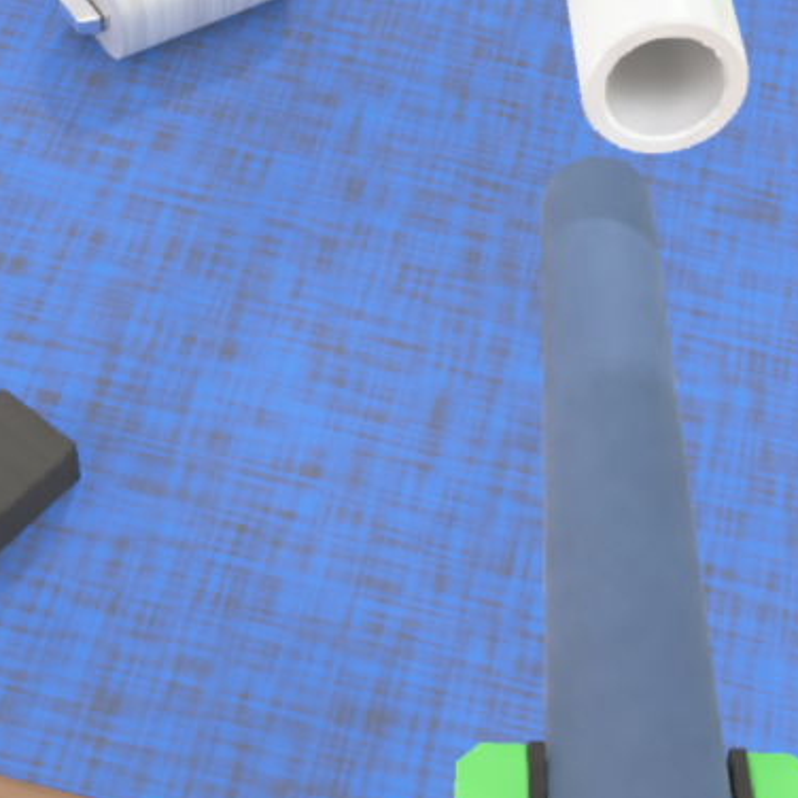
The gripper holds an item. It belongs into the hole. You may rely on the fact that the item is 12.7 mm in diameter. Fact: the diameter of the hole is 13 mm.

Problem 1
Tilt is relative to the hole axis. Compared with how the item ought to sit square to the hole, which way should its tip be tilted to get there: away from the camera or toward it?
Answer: Toward it
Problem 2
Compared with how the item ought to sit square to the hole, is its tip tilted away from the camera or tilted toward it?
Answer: Away from the camera
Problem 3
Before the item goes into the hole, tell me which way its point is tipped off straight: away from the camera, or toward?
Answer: Away
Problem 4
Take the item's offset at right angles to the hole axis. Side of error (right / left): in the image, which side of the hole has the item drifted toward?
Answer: Left
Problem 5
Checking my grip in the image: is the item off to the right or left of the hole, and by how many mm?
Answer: Left, 9.5 mm
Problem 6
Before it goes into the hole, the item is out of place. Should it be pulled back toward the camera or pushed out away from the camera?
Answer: Pulled back
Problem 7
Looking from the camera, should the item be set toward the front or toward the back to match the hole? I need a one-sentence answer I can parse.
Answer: It should be set toward the front.
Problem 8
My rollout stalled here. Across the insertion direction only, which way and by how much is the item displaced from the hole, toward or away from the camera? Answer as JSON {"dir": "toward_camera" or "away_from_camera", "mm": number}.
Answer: {"dir": "away_from_camera", "mm": 12.6}
